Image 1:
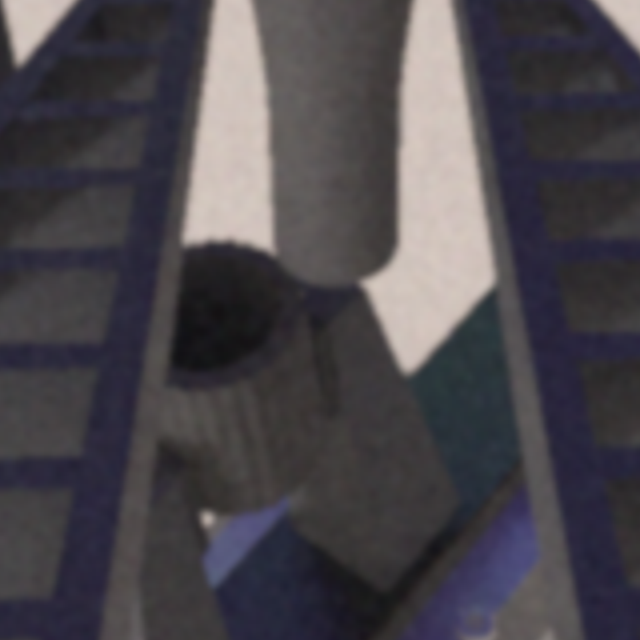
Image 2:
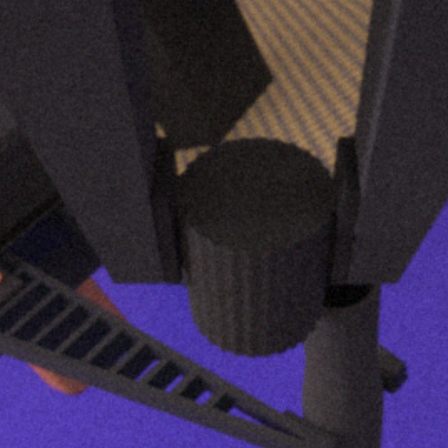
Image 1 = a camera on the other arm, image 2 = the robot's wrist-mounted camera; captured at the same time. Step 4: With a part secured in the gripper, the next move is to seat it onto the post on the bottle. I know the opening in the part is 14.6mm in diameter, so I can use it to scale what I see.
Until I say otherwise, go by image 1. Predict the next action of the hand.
Tilt the part's rear end 5° left and 5° to the near side, pivoting on its leading end. Move the part 13.1 mm right and 4.5 mm to the far side. Then slide it straight on.
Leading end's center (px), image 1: [208, 311]
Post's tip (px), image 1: [336, 242]
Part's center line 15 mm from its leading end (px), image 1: [229, 403]
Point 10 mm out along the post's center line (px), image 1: [337, 312]
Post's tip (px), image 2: [338, 280]
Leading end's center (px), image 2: [255, 303]
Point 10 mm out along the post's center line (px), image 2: [337, 235]
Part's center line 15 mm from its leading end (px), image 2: [256, 229]
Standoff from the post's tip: 4.2 mm
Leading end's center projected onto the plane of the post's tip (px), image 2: [259, 320]
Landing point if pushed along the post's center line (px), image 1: [206, 281]
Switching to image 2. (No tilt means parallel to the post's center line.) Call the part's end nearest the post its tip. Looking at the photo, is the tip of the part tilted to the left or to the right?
To the left.
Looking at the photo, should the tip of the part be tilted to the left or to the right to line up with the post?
To the right.
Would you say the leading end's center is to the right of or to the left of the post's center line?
Left
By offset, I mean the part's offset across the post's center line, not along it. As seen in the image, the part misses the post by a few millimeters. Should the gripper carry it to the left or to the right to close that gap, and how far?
To the right, 12.7 mm
